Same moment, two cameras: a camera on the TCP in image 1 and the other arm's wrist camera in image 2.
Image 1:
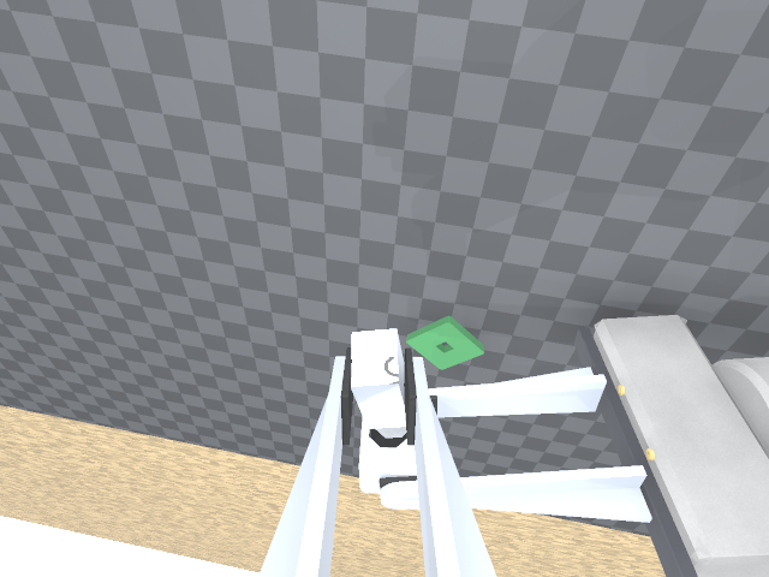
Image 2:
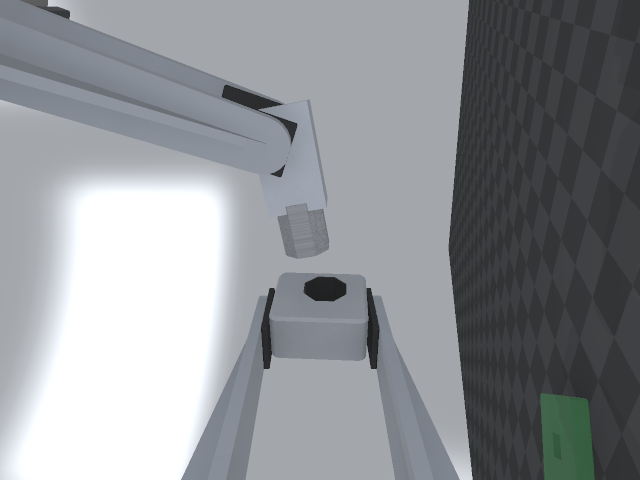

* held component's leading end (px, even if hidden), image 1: [393, 419]
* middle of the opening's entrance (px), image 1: [388, 430]
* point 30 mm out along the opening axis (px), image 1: [389, 391]
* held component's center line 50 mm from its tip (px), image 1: [376, 363]
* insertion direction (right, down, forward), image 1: [-0.01, 0.73, 0.68]
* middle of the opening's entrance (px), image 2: [325, 288]
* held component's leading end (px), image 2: [308, 249]
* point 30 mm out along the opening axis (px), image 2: [325, 223]
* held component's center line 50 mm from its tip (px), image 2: [281, 120]
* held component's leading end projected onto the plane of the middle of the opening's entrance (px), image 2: [309, 290]
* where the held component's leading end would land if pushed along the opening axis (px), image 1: [392, 443]
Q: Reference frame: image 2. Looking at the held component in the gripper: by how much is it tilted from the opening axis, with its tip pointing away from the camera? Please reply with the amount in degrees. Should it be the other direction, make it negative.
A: -9.0
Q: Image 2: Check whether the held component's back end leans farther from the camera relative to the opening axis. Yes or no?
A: yes
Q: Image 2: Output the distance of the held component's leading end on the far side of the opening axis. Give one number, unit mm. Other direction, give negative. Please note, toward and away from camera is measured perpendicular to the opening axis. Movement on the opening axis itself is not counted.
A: -1.5
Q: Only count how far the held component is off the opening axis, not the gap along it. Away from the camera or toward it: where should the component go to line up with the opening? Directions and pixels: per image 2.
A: Away from it
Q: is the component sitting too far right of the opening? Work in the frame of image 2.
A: no
